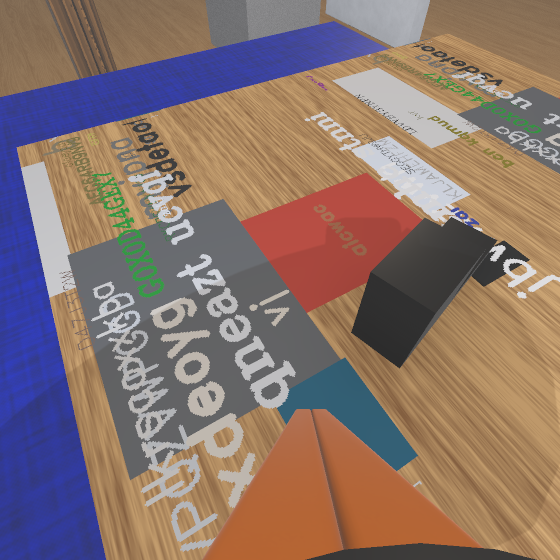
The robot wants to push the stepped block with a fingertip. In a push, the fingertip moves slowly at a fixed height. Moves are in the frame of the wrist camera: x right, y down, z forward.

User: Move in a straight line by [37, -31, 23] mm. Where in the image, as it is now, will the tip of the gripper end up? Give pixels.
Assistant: [396, 317]

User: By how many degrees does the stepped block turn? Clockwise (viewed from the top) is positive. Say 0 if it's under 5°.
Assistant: 0
